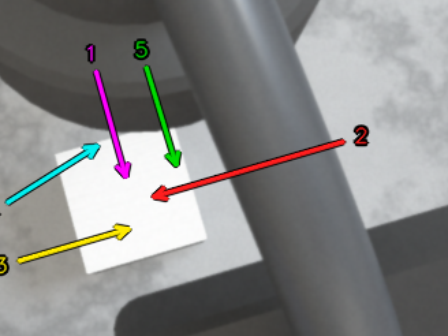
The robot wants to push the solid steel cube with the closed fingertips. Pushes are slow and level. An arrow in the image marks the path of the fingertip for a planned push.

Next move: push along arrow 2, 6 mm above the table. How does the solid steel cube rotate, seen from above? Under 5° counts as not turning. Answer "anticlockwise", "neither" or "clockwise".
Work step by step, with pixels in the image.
The push goes from (342, 141) to (154, 196).
In the image, it goes mostly left.
The center of mass is at (132, 201).
The push's line passes through the center of mass.
Pushing left, through the center of mass, slides it with almost no turn.
Answer: neither
